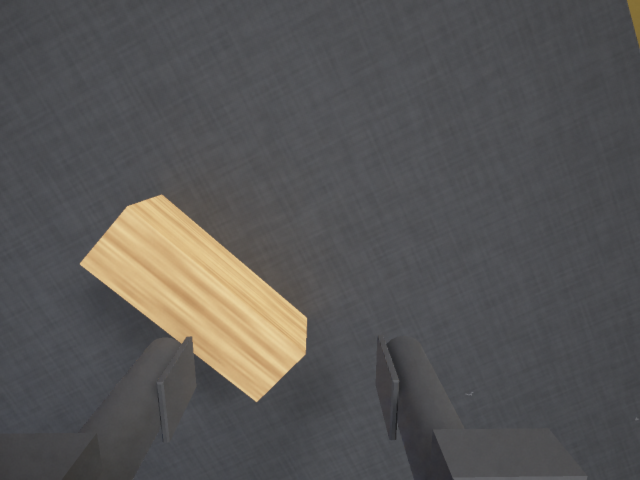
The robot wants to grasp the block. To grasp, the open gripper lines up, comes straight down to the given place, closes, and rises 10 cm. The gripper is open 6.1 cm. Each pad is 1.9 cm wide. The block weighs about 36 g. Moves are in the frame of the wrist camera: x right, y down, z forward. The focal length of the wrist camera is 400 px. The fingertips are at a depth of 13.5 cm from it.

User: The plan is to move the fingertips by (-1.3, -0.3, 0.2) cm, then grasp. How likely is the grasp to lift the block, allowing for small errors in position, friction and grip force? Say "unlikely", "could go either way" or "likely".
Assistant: unlikely

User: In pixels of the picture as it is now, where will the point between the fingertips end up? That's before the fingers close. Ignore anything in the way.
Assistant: (248, 350)

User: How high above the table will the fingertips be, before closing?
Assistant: 3.3 cm

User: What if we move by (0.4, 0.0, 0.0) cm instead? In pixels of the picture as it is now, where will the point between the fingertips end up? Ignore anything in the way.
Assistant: (298, 360)

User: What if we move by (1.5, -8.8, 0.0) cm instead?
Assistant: (329, 100)
